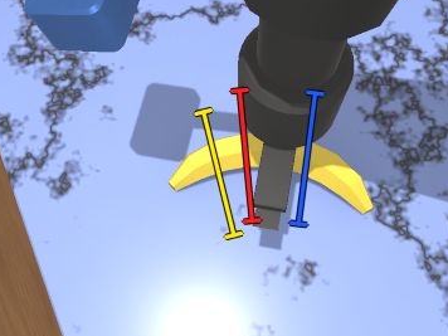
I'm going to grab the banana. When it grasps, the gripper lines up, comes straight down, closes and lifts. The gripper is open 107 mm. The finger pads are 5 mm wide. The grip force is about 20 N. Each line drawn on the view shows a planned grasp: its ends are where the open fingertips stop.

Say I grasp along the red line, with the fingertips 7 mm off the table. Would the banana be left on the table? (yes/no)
no
